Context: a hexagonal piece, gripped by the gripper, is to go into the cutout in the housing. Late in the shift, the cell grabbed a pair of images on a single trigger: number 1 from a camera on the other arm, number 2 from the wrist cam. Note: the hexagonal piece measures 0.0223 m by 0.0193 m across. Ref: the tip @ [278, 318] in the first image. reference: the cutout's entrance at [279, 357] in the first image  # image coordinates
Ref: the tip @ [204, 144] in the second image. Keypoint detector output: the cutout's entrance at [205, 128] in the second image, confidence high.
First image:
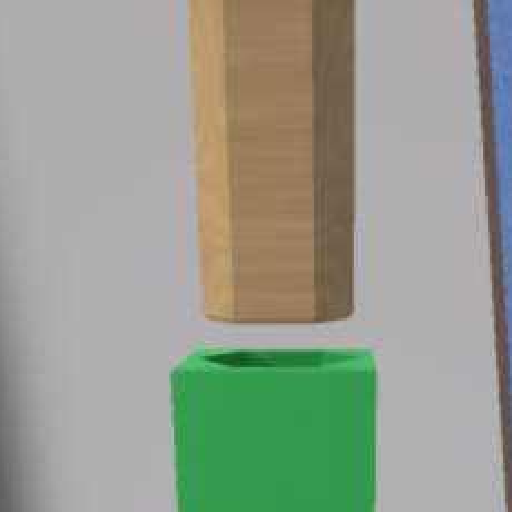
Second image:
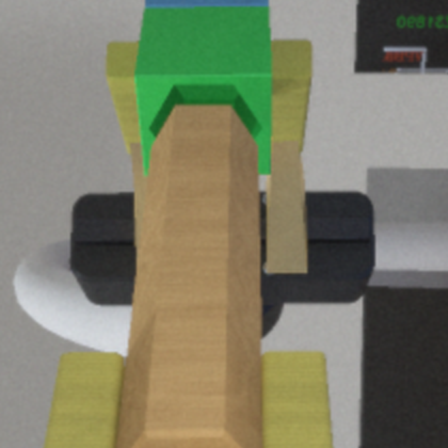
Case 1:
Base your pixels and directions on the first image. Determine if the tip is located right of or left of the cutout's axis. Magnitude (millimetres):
0.0 mm
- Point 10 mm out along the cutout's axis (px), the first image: [277, 288]
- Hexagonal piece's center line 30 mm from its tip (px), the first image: [273, 95]
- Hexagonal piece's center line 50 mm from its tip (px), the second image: [196, 311]
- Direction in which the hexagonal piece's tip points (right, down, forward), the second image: [0.00, -0.73, 0.69]
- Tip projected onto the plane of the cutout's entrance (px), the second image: [205, 129]
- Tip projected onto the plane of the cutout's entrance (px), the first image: [279, 358]
